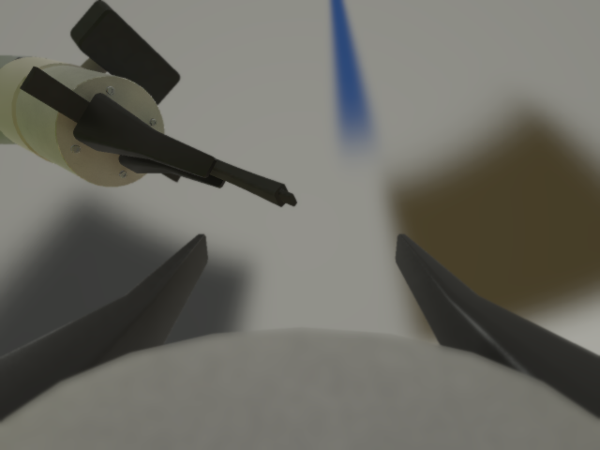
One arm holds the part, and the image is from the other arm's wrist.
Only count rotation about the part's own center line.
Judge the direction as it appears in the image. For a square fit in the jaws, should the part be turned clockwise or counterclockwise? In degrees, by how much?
16.9° counterclockwise
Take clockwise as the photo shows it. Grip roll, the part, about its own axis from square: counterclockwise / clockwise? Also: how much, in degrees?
16.9° clockwise
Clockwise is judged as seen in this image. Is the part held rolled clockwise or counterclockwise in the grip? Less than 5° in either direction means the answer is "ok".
clockwise
